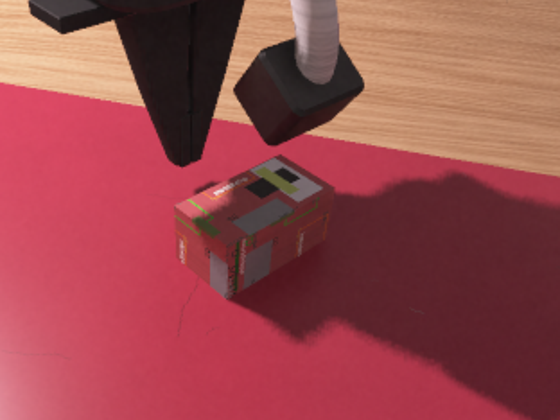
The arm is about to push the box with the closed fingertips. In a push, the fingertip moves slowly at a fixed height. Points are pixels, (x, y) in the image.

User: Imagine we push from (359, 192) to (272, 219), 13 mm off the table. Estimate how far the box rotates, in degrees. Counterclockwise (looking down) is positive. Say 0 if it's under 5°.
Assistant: 0
